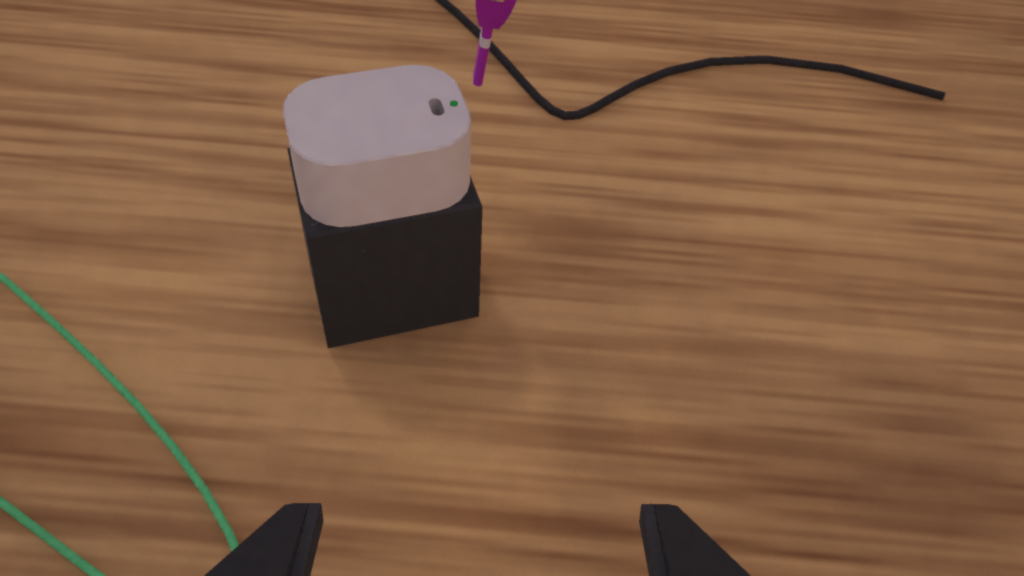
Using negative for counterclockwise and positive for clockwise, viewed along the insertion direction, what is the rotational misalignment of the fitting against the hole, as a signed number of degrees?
+16°
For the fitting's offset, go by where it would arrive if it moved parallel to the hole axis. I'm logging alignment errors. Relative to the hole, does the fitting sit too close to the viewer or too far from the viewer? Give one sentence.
It sits too far from the viewer.
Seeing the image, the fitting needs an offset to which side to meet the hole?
The left
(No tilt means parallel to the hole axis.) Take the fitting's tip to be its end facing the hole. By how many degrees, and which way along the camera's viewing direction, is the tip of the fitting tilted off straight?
4° toward the camera
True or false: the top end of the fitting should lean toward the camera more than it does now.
True
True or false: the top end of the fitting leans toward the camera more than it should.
False
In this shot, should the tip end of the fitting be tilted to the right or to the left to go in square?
It should be tilted to the right.
